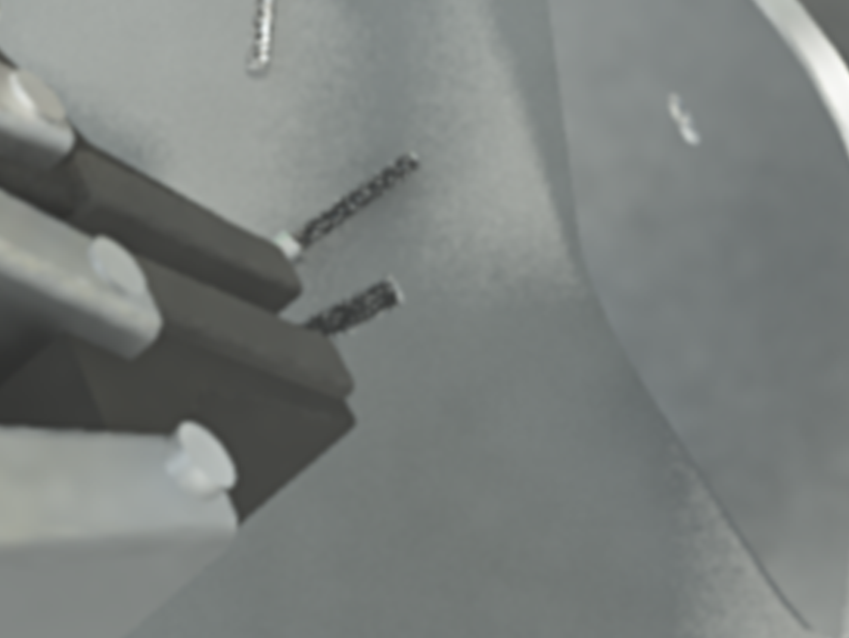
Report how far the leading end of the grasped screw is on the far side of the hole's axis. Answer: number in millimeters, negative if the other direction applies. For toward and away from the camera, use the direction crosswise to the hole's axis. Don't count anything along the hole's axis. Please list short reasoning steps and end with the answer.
Leading end at [396, 289], hole at [683, 119]
Gap along the axis ≈ 29.3 mm
Pushed straight in, it lands at [700, 132]
Its miss has a component of 9.2 px closer to the camera
Scale that way ≈ 3.25 px/mm
Offset = 9.2 / 3.25 = 2.8 mm
So: -2.8

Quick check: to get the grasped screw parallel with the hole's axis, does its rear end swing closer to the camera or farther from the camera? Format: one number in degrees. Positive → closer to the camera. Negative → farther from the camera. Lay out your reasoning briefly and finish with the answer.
If it were straight, the grasped screw would be seen about 84° from end-on
It's seen about 84° from end-on
Its rear end leans 84 - 84 = 0°
So: 0

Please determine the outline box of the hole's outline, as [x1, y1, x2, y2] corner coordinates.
[672, 99, 695, 139]

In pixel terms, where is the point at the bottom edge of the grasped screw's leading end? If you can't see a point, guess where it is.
[404, 306]

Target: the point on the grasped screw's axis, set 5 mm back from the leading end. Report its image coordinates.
[341, 318]

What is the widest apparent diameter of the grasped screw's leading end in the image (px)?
36

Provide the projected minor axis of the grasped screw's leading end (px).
4

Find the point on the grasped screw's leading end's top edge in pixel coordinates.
[388, 273]

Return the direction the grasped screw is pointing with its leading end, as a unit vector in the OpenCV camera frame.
[0.86, -0.41, 0.29]

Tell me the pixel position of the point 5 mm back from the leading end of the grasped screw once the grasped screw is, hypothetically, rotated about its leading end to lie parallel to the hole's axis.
[341, 318]
